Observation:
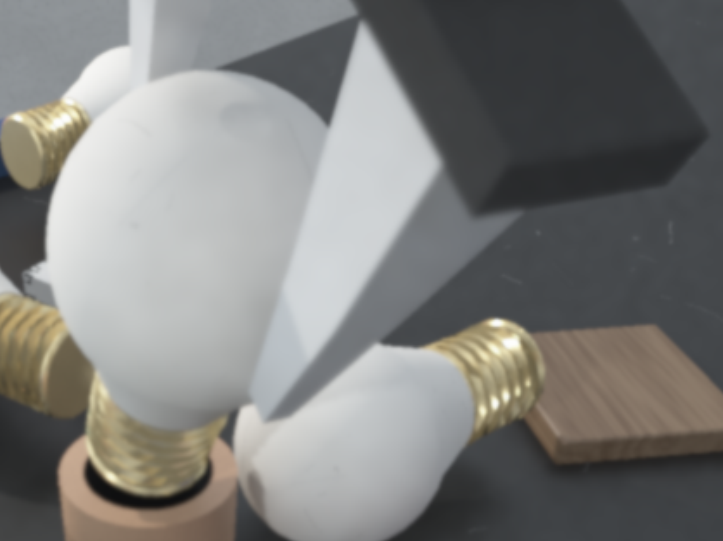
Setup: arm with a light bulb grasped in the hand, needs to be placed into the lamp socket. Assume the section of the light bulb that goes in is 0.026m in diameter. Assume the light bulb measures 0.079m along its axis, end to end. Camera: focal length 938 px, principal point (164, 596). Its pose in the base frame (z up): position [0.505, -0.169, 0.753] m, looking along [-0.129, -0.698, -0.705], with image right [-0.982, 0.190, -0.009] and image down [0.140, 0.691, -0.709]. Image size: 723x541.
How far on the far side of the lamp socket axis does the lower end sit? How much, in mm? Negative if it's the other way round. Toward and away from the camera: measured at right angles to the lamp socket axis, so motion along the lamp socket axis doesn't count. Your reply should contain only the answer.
0.0

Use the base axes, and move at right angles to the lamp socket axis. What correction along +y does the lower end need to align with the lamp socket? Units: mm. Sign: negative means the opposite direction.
0.0

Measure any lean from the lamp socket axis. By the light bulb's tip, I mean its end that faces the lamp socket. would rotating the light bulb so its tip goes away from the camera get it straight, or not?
no

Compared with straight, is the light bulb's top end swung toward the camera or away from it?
The top end is swung toward the camera.

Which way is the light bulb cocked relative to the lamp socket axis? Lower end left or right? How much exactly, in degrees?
9.8 deg left

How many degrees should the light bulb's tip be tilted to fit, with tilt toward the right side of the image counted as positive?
9.8°

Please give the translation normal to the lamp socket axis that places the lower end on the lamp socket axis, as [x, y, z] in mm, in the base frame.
[-0.1, 0.0, 0.0]

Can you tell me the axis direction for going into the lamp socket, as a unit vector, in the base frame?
[0.00, 0.00, -1.00]

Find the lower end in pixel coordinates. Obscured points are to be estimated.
(147, 442)

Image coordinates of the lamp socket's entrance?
(148, 469)

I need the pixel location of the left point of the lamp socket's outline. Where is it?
(82, 470)

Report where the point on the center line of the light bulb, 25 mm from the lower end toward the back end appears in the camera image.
(169, 370)

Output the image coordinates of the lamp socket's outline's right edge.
(213, 467)

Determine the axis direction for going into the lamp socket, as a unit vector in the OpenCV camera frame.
[0.01, 0.71, 0.70]

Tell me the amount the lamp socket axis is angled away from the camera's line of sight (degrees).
52.9

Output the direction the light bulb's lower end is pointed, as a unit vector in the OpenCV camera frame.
[-0.17, 0.36, 0.92]

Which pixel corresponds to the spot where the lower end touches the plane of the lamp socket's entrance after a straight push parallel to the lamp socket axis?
(148, 469)
